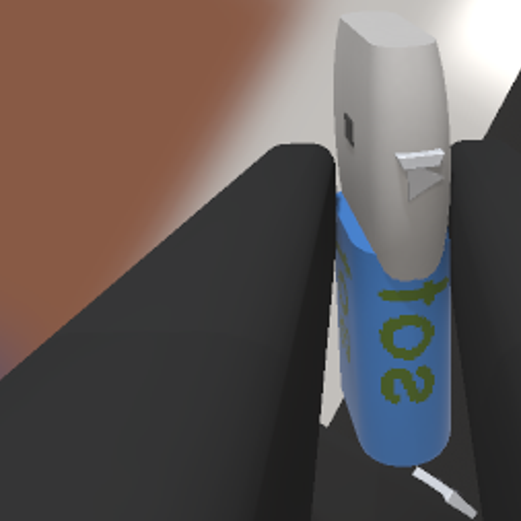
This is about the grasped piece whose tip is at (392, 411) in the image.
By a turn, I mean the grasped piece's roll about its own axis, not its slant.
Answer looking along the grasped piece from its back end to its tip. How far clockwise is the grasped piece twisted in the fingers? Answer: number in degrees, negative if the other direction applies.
-14

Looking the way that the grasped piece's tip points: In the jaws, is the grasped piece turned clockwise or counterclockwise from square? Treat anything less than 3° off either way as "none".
counterclockwise
